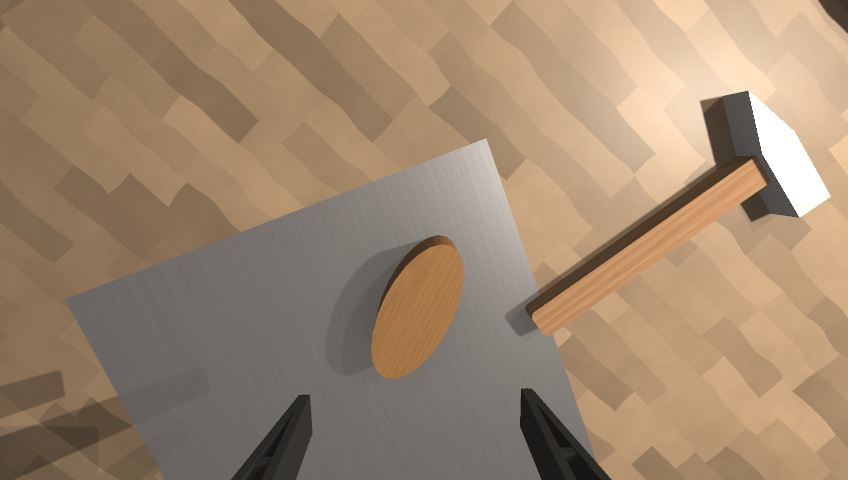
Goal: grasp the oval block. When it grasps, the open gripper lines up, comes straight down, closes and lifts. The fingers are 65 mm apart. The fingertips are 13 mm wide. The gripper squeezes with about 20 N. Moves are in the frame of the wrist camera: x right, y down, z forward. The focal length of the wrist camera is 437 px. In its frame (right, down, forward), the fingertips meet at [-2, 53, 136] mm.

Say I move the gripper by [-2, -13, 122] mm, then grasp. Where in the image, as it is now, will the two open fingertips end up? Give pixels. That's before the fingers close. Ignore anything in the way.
[362, 308] and [472, 305]

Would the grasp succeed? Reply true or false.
true
